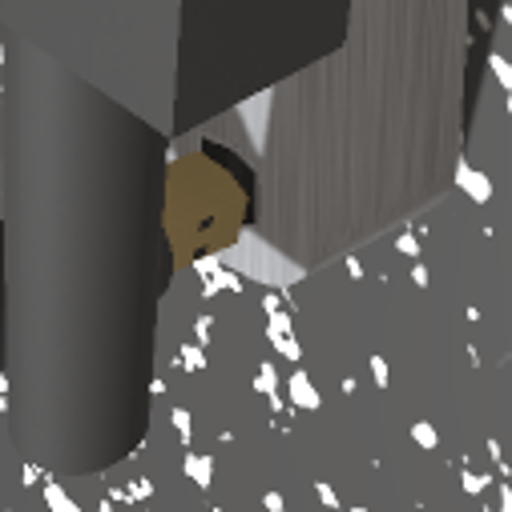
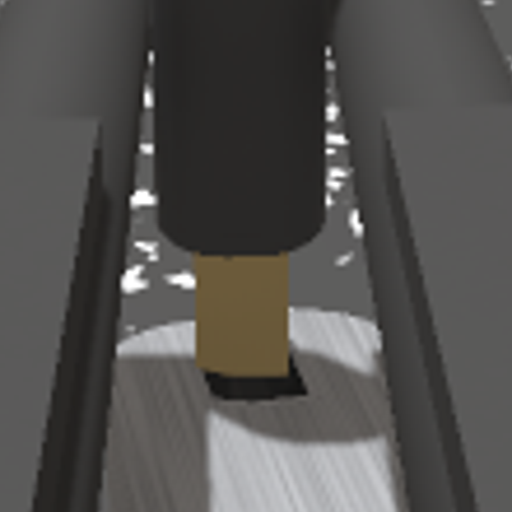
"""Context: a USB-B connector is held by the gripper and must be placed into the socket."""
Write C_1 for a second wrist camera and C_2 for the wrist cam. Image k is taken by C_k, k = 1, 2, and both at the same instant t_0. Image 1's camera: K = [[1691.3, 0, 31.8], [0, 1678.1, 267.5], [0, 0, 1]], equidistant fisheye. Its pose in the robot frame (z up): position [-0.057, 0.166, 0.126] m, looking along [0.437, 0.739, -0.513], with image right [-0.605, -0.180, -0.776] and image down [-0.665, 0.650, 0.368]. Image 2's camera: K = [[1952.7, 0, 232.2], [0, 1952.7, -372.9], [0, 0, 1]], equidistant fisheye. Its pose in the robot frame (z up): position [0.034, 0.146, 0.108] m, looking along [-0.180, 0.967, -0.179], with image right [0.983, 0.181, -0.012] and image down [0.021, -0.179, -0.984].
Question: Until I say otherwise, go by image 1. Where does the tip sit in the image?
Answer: (218, 200)
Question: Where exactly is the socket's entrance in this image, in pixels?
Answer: (228, 185)
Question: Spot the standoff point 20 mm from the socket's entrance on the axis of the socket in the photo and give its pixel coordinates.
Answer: (75, 257)
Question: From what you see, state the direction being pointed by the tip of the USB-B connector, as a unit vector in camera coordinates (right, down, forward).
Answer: [0.77, -0.33, 0.54]
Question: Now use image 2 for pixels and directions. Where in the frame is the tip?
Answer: (242, 350)
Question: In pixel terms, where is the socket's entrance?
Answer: (251, 374)
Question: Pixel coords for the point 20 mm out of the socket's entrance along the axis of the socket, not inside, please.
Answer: (249, 156)
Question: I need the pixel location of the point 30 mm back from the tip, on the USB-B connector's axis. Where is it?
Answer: (239, 16)
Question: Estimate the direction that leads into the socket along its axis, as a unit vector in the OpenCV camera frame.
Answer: [0.01, 0.98, 0.18]
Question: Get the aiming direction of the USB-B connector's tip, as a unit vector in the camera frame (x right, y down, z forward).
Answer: [0.01, 0.97, 0.23]
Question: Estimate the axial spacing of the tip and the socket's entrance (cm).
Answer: 0.2 cm
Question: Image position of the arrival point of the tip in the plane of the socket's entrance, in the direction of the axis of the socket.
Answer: (242, 371)
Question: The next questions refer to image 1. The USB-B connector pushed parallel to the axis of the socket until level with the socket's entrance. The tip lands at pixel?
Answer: (233, 193)
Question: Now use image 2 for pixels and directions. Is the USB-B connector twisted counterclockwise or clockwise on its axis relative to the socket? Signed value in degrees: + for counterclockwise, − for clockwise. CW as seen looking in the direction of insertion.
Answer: -11
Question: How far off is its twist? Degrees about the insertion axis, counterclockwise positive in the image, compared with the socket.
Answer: -11
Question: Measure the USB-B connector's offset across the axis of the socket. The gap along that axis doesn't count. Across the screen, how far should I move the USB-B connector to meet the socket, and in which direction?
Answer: 1 mm to the right
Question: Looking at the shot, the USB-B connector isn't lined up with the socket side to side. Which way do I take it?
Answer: Right
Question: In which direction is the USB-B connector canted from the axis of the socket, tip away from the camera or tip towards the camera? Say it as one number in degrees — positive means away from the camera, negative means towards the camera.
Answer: 3
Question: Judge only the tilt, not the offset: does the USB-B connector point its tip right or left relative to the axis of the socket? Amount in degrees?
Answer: 0°
